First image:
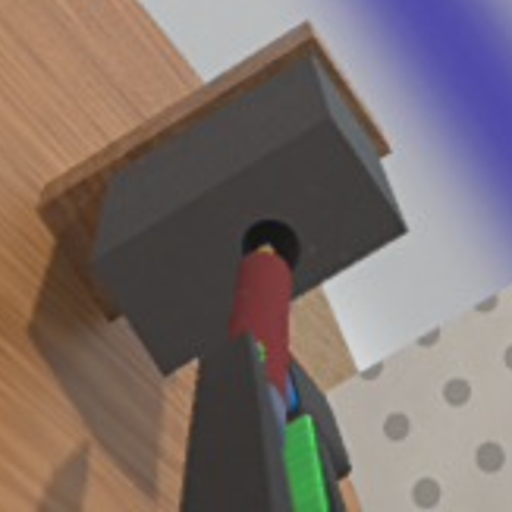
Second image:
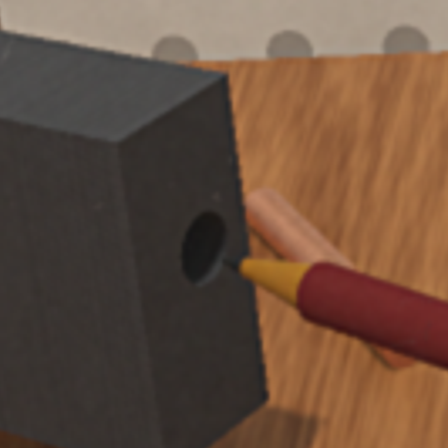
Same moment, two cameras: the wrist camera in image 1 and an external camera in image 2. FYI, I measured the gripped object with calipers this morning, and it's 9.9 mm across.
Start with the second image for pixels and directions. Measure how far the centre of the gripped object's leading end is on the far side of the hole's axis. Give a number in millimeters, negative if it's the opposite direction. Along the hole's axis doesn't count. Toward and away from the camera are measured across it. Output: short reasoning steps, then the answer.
The second image: leading end at (224, 259), hole at (204, 248)
The first image: leading end at (267, 246), hole at (270, 248)
Let g be the gap along the axis, d the offset away from the second image's camera, and s the offset downward in the second image
s ≈ 1.0 mm
In the second image it looks 3.5 mm out along the axis: 0.81 g + 0.59 d = 3.5
In the first image it looks -0.4 mm out along the axis: 0.39 g + 0.92 d - 0.09 s = -0.4
Solving: g = 6.6 mm, d = -3.1 mm
So: -3.1
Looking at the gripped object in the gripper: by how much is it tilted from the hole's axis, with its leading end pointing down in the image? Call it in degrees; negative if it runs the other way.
-4
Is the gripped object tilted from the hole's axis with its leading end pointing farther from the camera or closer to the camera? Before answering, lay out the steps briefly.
Leading end at (224, 259)
30 mm back along its center line: (361, 306)
If it were straight, that would be at (378, 296)
The difference has a component of 13.0 px closer to the camera
At about 3.47 px/mm, that's 13.0 / 3.47 = 3.7 mm
Its tail end leans asin(3.7 / 30) = 7° that way, so its leading end points farther from the camera
So: Farther
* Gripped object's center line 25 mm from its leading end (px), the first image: (263, 285)
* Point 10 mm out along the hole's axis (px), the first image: (273, 269)
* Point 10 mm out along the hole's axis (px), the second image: (253, 259)
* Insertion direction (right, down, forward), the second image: [-0.82, -0.22, 0.52]
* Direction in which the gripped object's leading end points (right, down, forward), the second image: [-0.73, -0.28, 0.62]
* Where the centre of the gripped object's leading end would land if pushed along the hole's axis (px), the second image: (191, 252)
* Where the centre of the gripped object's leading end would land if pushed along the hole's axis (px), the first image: (265, 233)
